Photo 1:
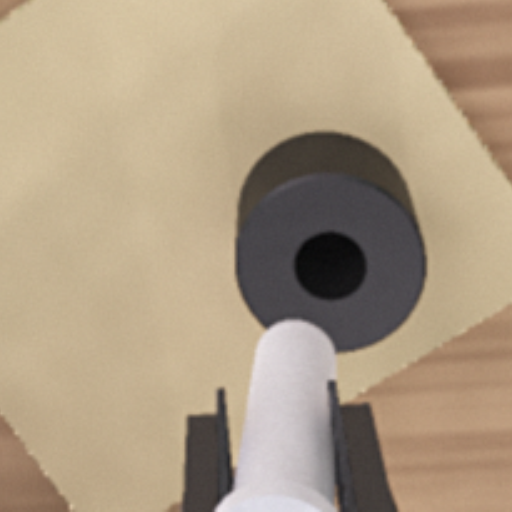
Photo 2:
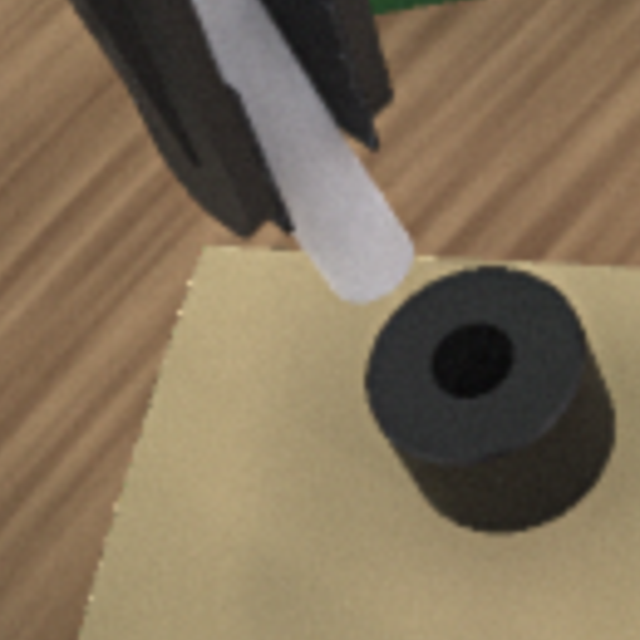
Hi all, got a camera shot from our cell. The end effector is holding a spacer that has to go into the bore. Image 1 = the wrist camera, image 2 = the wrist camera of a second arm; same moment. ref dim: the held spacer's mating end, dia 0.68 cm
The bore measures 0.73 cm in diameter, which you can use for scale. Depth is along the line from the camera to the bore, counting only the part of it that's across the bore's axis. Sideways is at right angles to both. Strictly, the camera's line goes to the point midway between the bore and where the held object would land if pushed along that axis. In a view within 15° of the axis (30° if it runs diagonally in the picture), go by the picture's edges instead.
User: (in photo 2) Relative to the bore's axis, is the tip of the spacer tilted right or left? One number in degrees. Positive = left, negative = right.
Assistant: -5

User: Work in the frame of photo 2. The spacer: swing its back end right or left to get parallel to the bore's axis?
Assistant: Right

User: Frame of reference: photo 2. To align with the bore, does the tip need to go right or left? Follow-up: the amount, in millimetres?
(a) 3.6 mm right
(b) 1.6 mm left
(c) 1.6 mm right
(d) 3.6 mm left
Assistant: a

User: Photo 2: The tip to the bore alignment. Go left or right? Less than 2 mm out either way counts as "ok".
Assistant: Right

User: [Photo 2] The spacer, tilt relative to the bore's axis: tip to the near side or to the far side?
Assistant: Near side

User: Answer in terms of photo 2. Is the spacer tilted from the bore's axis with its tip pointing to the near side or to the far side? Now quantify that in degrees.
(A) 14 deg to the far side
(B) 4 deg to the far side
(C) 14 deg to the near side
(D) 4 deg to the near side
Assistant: D

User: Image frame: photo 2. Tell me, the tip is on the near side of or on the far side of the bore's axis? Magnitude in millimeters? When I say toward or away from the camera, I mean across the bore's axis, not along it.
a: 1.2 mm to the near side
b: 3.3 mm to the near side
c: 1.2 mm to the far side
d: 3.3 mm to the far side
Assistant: a

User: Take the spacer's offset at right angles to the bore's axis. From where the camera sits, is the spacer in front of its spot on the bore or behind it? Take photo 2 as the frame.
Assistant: in front
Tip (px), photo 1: x=295, y=359
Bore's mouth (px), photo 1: x=330, y=266
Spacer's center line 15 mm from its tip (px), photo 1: x=288, y=441
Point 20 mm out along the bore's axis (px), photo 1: x=341, y=367
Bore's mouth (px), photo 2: x=472, y=360
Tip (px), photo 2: x=371, y=263
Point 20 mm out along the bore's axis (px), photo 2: x=402, y=219
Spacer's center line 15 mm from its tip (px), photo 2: x=284, y=136
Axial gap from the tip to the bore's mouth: 18.7 mm
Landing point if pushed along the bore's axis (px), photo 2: x=440, y=391
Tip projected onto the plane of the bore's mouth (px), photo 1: x=292, y=265

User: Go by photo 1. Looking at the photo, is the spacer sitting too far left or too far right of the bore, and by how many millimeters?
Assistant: Too far left, 3.8 mm

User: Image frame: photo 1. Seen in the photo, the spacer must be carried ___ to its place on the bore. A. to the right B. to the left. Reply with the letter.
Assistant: A
